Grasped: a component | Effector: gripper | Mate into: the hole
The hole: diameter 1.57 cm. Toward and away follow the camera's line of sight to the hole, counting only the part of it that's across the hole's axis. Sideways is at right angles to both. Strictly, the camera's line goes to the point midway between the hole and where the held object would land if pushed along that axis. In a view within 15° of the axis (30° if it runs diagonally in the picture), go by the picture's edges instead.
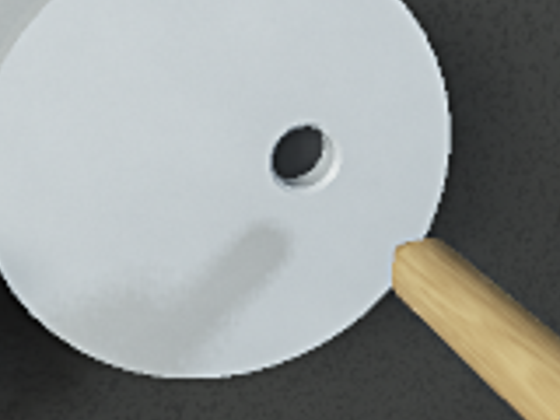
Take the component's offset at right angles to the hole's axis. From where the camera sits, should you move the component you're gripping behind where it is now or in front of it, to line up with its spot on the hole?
In front
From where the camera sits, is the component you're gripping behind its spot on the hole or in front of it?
Behind
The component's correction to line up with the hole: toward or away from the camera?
Toward
